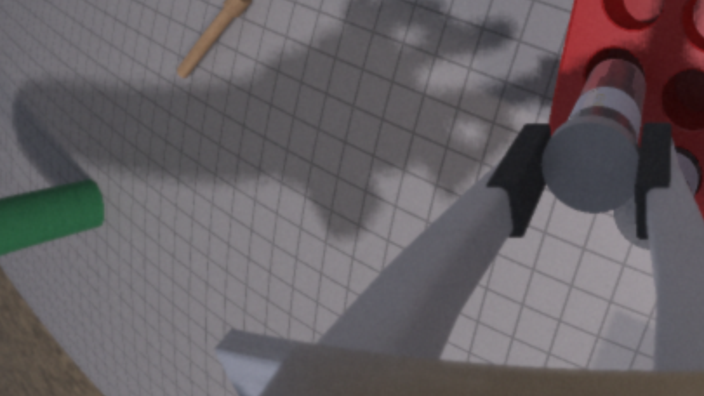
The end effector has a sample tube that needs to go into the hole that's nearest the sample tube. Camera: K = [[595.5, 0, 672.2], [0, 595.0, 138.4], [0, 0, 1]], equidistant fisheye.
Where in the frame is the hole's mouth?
(613, 78)
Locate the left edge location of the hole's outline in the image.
(584, 77)
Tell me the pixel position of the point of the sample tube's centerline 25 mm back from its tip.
(609, 109)
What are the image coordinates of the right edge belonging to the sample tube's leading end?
(643, 85)
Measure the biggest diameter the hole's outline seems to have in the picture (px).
61
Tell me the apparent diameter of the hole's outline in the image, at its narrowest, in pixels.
58
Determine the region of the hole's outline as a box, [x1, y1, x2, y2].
[584, 47, 643, 107]
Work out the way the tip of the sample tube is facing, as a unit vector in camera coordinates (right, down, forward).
[0.01, -0.38, 0.93]
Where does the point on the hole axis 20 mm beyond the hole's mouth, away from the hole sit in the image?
(598, 88)
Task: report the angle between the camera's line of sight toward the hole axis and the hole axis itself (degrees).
18
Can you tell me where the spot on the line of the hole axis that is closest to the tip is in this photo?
(609, 81)
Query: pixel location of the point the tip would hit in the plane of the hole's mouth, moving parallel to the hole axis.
(621, 83)
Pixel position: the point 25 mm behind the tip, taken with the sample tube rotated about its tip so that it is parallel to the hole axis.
(597, 100)
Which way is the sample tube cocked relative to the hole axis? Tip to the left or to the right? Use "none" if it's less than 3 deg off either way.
Left
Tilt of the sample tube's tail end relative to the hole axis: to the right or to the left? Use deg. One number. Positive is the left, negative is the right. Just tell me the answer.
-9
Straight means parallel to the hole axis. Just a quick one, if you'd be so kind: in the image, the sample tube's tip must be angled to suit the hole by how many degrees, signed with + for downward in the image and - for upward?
+6°
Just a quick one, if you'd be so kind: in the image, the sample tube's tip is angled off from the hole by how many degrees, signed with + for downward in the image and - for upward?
-6°
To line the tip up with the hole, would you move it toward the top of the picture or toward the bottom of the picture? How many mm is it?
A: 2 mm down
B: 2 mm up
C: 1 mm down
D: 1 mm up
B
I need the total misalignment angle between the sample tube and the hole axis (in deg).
11
